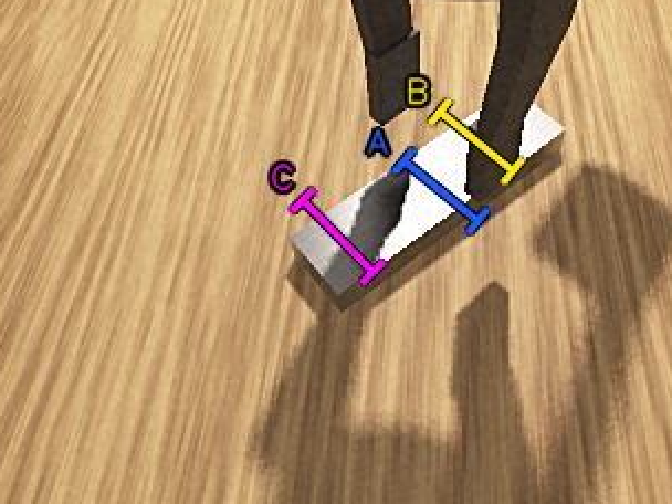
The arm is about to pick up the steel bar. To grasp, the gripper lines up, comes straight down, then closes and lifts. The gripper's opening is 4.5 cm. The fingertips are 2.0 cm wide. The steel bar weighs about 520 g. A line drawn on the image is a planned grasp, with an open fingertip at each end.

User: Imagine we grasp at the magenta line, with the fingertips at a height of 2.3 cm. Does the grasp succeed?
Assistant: No
